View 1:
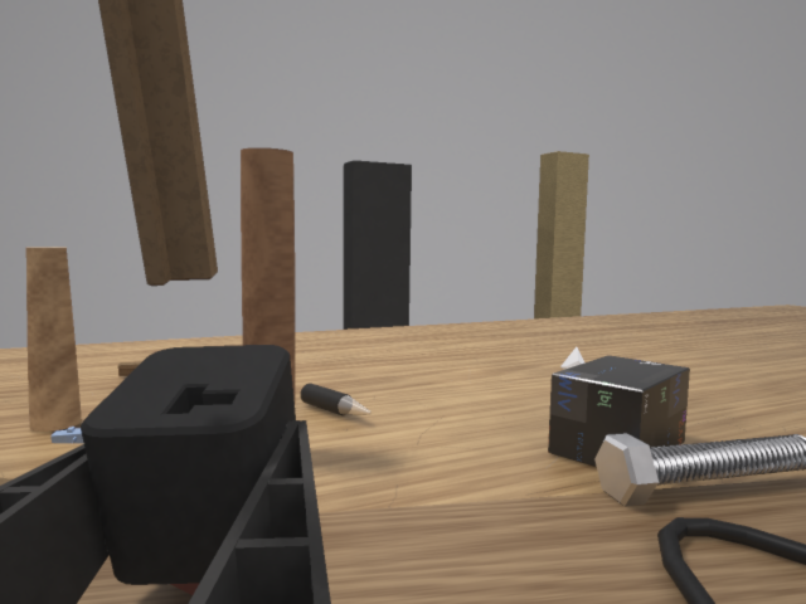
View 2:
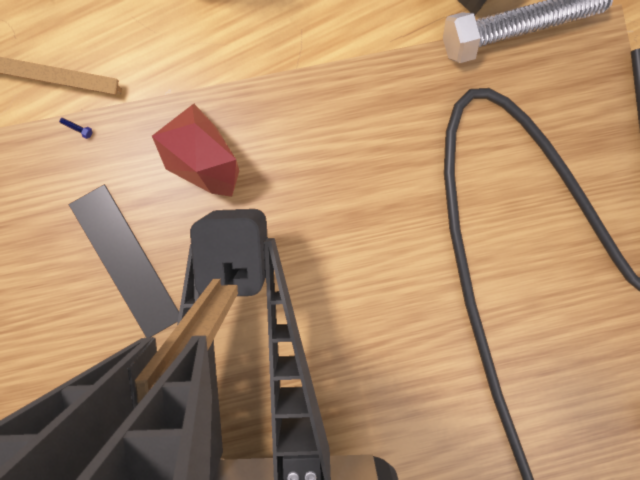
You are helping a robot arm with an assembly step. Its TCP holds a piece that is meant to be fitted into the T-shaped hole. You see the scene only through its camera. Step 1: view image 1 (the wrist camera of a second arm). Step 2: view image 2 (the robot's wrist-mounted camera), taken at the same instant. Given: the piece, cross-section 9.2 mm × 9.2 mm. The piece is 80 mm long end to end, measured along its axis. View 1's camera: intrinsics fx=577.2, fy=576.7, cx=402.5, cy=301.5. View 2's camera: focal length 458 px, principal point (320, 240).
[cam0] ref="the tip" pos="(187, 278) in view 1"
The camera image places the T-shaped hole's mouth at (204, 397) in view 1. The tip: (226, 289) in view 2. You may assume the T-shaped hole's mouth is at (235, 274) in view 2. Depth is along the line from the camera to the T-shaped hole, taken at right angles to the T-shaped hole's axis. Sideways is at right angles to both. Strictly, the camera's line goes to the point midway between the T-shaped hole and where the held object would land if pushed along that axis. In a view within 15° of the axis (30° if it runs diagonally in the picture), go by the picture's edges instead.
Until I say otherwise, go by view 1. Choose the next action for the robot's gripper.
It's lined up and straight, so guide it straight in.
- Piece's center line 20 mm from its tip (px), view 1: (168, 152)
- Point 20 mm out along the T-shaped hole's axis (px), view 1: (188, 288)
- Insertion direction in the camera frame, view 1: [0.03, 0.95, 0.31]
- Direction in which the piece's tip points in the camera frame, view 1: [0.03, 0.95, 0.31]
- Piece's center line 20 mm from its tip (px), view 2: (215, 307)
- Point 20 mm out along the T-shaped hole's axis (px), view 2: (226, 288)
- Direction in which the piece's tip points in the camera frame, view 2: [-0.01, -0.21, 0.98]
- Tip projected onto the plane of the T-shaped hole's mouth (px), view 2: (235, 274)
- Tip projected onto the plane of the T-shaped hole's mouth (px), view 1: (204, 397)
